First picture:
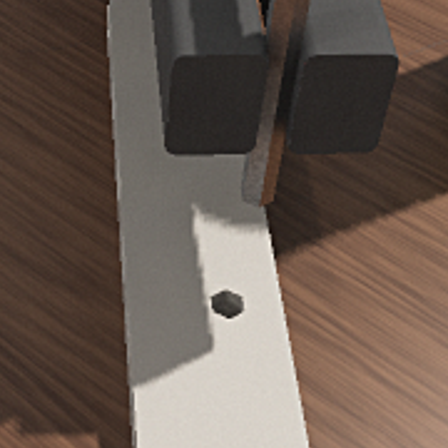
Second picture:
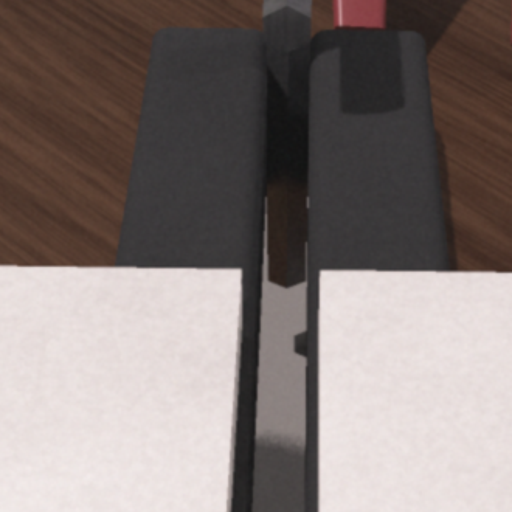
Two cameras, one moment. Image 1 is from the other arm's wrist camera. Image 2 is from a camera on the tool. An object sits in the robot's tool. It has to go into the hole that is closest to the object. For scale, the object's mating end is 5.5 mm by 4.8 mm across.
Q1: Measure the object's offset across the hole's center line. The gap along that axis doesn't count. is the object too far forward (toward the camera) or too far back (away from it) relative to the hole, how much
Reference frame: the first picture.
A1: too far back, 7.0 mm
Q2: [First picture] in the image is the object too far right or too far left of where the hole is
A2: too far right
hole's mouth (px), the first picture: (227, 304)
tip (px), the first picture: (256, 195)
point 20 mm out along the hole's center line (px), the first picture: (241, 221)
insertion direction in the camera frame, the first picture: [-0.05, 0.76, 0.65]
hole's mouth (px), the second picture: (313, 343)
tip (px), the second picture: (286, 275)
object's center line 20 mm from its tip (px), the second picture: (287, 146)
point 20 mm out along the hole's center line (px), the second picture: (314, 234)
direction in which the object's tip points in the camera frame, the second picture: [-0.02, 0.84, 0.55]
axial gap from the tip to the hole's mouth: 18.9 mm
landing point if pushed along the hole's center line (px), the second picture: (288, 379)
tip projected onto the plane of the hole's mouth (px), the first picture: (243, 273)
